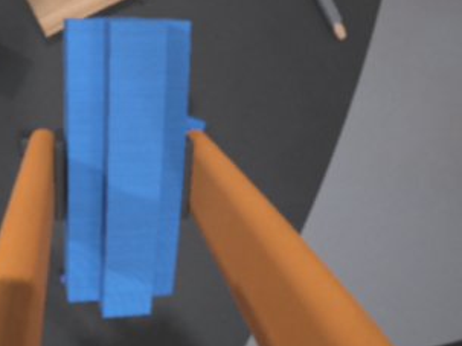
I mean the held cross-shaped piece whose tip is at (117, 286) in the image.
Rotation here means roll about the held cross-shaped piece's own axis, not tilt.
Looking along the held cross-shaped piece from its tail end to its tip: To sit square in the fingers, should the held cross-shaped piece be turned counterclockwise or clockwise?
clockwise
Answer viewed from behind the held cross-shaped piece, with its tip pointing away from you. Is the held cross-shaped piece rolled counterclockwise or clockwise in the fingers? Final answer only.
counterclockwise
